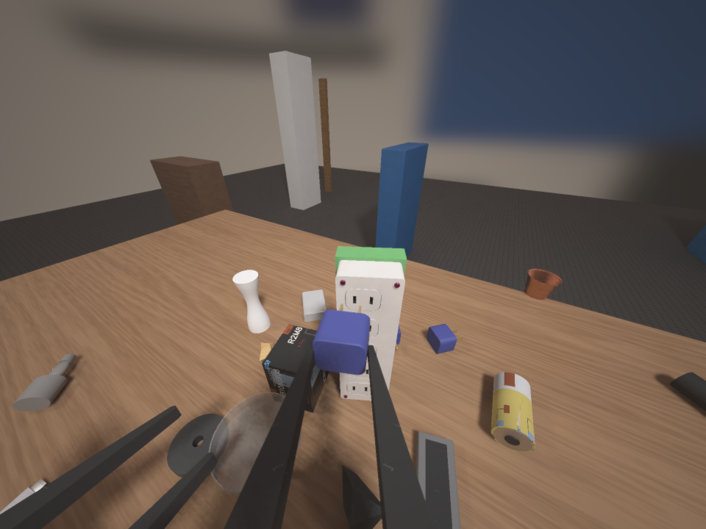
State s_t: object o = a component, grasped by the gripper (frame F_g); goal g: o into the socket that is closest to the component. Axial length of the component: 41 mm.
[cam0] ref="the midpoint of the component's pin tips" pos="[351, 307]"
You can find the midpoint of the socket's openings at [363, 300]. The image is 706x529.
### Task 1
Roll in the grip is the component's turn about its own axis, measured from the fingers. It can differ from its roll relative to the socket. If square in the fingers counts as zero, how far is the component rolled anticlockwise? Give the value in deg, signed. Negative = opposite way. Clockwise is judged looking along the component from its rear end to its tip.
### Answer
0
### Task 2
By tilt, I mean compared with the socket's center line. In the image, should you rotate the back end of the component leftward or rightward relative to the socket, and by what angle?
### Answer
Rightward, 5°
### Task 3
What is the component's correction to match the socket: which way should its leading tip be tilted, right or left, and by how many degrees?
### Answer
Left, 5 degrees
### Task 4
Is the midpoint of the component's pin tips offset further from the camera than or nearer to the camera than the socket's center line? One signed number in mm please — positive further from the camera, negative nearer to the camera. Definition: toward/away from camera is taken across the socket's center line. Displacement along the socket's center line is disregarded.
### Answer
-5.8
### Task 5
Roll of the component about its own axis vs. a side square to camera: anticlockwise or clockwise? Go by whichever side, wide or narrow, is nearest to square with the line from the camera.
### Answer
anticlockwise
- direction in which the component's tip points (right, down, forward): [0.16, -0.53, 0.83]
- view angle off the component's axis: 43°
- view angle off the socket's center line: 41°
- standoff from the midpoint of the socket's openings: 15.7 mm
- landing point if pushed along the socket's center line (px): [352, 293]
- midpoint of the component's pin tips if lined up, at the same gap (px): [362, 314]
